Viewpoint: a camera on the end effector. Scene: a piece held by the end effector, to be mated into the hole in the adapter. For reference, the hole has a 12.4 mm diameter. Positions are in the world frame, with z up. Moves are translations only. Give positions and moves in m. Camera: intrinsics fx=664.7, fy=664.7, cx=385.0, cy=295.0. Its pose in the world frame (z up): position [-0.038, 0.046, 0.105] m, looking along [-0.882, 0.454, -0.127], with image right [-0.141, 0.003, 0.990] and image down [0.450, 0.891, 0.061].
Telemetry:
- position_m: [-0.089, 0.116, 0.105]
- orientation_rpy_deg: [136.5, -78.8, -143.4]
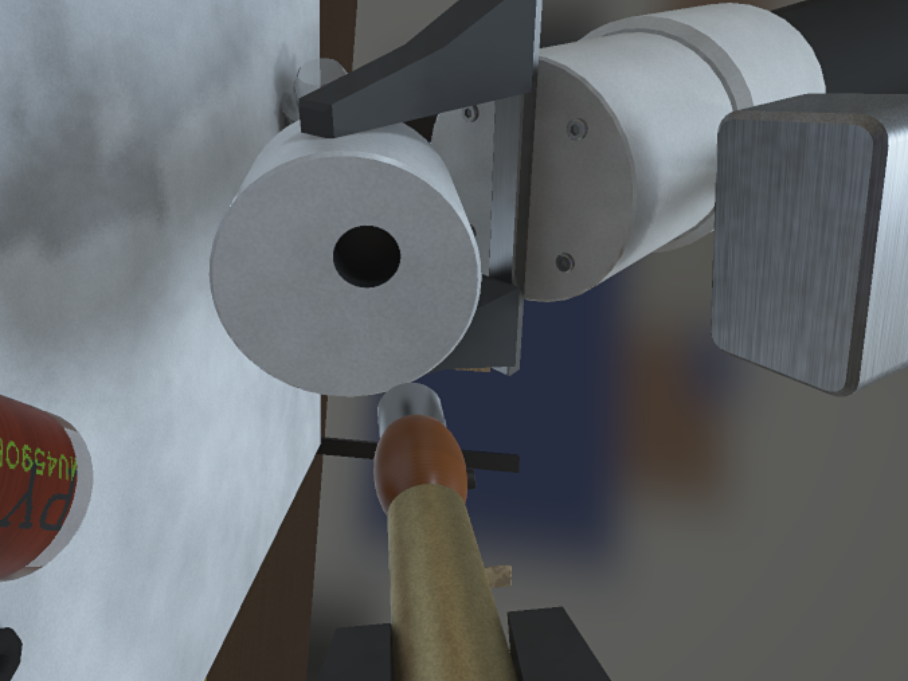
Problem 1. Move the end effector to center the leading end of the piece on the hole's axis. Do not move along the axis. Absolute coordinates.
[-0.088, 0.096, 0.098]
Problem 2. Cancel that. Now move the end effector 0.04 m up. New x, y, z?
[-0.089, 0.116, 0.145]
